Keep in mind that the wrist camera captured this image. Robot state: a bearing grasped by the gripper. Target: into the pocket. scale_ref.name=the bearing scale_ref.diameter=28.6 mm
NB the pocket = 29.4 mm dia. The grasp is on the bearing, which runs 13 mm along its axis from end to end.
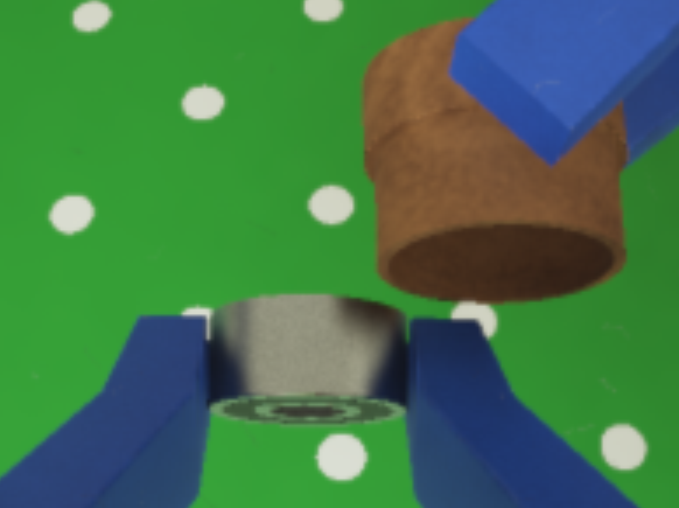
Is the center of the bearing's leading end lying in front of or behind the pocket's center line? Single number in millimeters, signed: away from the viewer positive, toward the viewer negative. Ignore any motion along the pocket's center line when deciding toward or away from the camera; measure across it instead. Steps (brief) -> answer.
Leading end at x=308, y=320, pocket at x=501, y=266
Gap along the axis ≈ 1.5 mm
Pushed straight in, it lands at x=308, y=309
Its miss has a component of 40.9 px away from the viewer
Scale that way ≈ 2.3 px/mm
Offset = 40.9 / 2.3 = 17.8 mm
=> 17.8
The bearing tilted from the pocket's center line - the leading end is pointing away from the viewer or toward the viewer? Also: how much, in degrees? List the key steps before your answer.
If it were straight, the bearing would be seen about 73° from end-on
It's seen about 76° from end-on
Its back end leans 76 - 73 = 3° away from the viewer, so its leading end points toward the viewer
=> 3° toward
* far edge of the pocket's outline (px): x=492, y=301
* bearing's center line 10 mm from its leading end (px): x=308, y=388
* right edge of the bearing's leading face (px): x=407, y=319
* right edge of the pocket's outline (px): x=612, y=266
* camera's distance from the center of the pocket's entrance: 14.1 cm
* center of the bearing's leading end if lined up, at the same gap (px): x=501, y=277
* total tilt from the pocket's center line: 3°
